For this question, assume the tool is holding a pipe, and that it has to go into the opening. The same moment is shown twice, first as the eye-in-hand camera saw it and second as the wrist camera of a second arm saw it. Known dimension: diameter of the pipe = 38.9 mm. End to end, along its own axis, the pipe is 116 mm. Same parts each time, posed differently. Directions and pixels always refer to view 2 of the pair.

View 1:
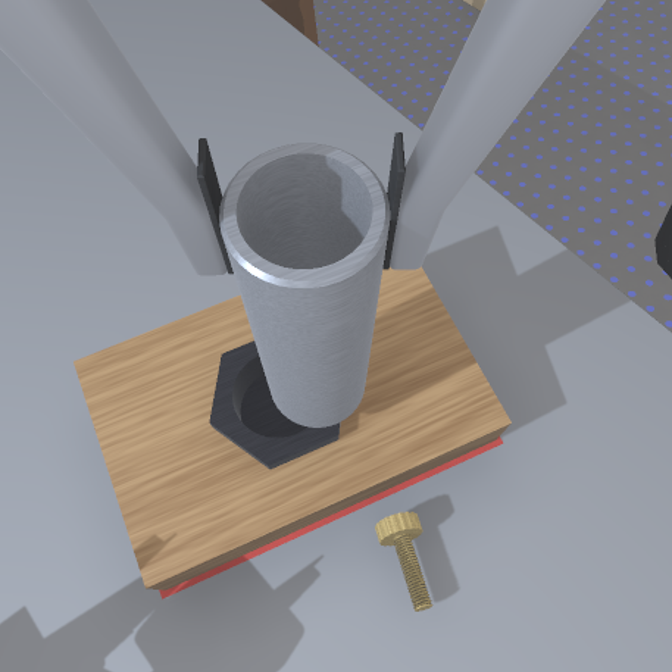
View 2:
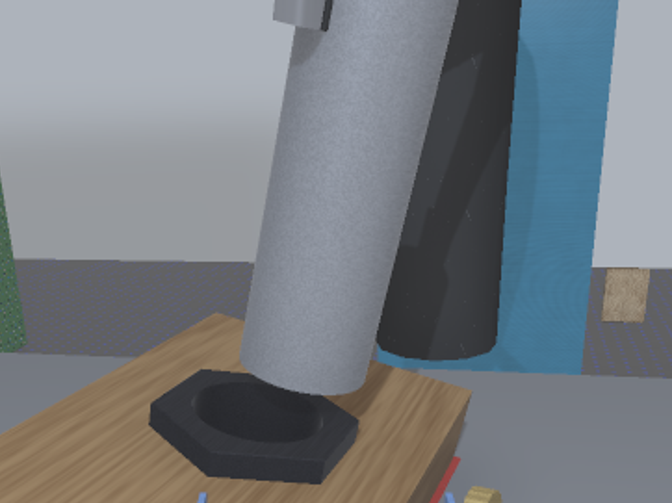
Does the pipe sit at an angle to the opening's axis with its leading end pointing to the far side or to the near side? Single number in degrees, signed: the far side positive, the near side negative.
0
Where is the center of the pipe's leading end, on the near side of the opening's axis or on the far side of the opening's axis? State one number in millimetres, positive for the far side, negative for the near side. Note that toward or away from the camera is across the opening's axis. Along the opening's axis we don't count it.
13.3
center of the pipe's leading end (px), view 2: (302, 366)
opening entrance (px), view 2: (258, 410)
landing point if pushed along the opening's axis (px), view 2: (296, 398)
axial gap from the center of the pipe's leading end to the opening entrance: 11.0 mm

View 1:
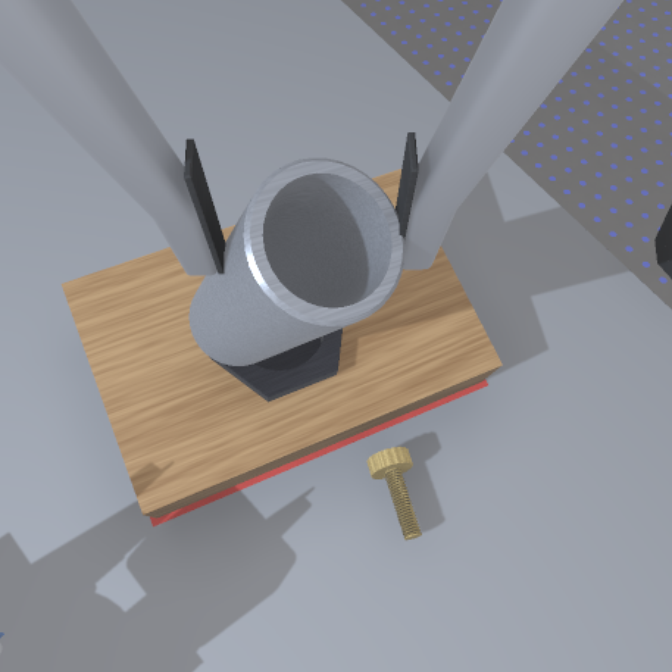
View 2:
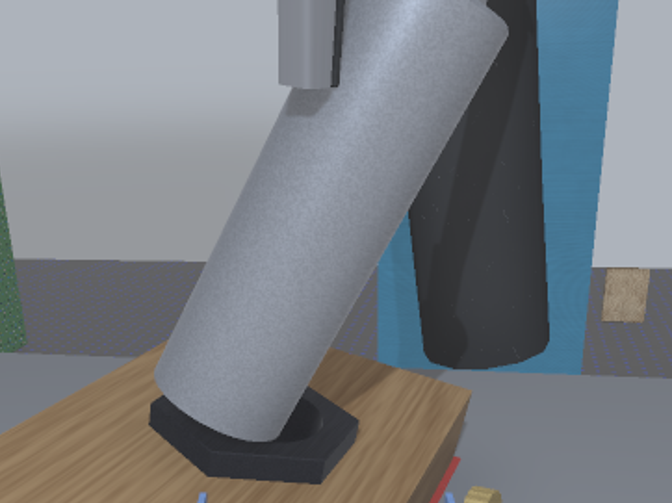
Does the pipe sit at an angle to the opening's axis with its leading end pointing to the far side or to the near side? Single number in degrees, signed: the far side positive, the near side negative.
-2
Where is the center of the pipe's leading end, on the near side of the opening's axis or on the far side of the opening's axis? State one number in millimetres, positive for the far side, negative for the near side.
-11.9
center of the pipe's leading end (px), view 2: (218, 400)
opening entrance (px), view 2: (258, 410)
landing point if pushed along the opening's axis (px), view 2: (215, 422)
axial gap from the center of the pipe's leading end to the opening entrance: 7.1 mm

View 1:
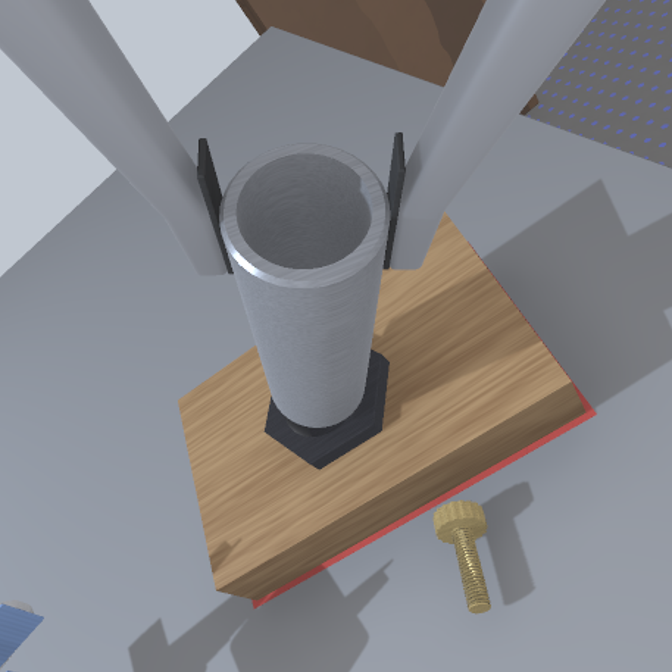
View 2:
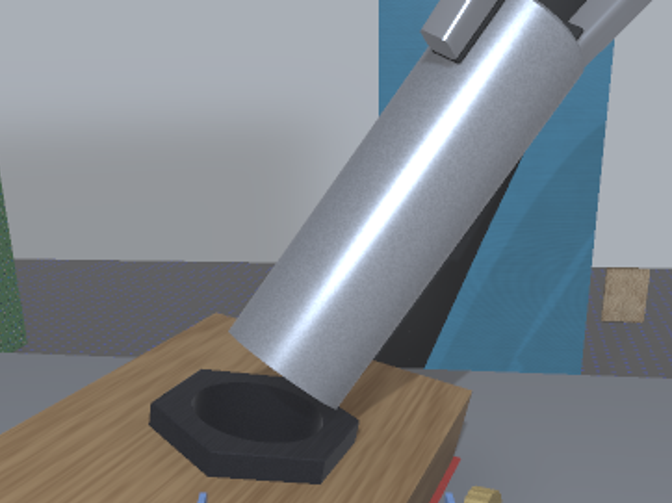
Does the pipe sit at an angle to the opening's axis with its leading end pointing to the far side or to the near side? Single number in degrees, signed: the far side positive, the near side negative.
-18
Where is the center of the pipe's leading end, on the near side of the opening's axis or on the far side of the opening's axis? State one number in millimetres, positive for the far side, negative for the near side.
3.6
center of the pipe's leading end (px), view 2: (282, 369)
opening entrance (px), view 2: (258, 410)
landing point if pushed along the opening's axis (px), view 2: (276, 408)
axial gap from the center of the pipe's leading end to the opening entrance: 12.7 mm

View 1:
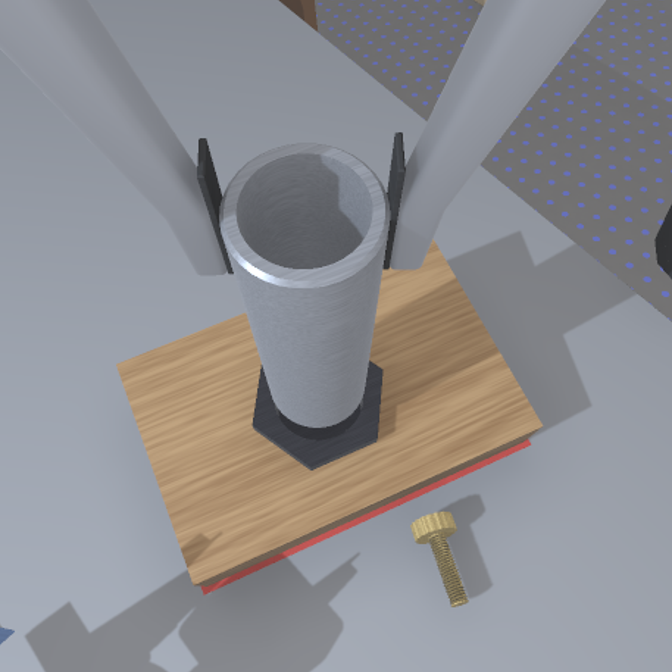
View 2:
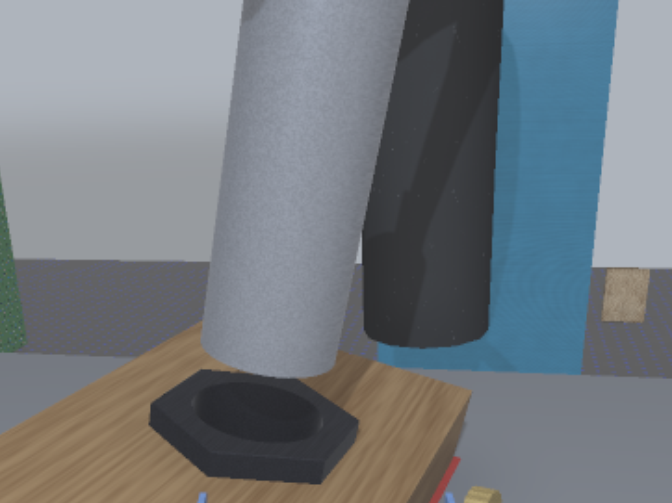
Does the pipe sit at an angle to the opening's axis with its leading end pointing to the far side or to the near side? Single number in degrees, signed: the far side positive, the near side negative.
0
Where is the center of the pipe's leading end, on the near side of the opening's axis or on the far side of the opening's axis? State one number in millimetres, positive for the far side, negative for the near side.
0.0
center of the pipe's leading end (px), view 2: (268, 349)
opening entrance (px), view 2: (258, 410)
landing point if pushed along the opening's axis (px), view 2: (258, 410)
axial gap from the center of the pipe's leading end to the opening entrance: 19.8 mm
